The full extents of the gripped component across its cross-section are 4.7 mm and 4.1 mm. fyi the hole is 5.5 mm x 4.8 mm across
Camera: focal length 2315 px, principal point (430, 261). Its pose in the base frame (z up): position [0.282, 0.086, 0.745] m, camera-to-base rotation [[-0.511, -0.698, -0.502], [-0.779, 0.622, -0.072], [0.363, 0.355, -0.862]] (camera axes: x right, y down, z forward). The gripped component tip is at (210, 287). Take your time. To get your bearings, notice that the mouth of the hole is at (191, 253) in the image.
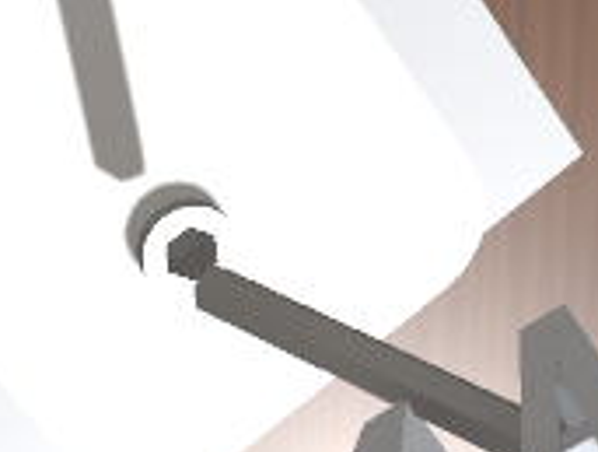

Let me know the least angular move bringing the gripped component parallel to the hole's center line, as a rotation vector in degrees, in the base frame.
[-18, 13, 0]
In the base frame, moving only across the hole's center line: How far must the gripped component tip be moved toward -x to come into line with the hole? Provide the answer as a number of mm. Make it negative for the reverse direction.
0.0
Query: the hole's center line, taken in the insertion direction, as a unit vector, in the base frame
[0.00, 0.00, -1.00]
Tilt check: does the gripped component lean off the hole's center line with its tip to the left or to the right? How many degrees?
22.7° left
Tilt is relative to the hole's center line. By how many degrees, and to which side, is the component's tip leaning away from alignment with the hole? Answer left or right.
22.7 degrees, left
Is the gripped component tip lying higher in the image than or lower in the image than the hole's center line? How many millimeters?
0.3 mm lower
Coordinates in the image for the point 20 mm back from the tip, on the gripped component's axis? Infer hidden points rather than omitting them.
(361, 360)
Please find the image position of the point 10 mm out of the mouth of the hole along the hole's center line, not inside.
(222, 293)
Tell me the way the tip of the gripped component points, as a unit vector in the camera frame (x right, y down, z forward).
[-0.69, -0.29, 0.66]
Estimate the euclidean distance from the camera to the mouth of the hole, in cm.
21.5 cm
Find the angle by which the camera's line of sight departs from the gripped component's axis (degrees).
44.2
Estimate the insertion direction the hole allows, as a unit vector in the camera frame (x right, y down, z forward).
[-0.36, -0.35, 0.86]
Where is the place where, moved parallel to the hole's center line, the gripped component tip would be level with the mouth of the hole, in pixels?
(187, 257)
